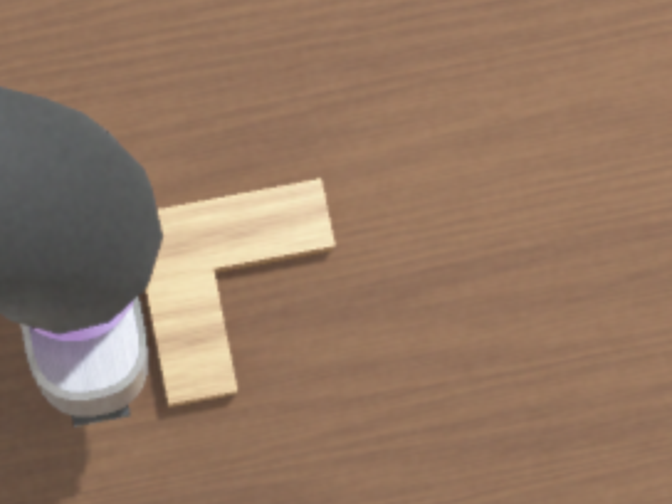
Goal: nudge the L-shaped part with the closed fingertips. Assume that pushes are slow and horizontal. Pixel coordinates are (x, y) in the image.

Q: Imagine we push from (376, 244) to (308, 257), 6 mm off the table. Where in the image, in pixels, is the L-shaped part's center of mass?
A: (216, 274)

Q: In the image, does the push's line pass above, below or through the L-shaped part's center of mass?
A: Through it

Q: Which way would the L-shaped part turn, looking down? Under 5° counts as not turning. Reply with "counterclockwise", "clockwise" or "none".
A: none
